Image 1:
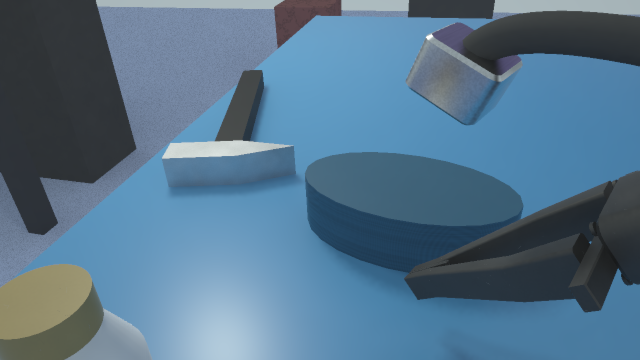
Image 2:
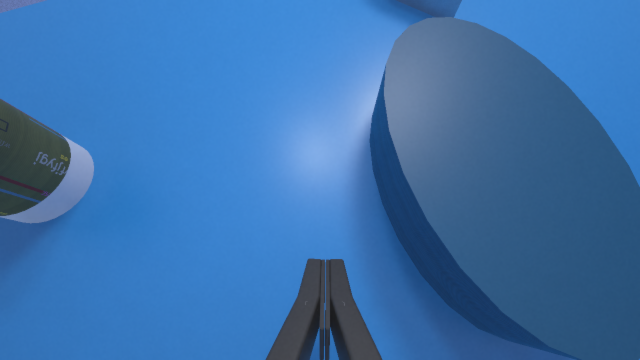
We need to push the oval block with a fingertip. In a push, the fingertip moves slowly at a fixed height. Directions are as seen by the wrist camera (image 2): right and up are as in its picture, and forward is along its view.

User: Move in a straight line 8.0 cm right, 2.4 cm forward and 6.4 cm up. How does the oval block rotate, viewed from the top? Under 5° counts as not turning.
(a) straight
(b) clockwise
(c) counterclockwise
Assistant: b
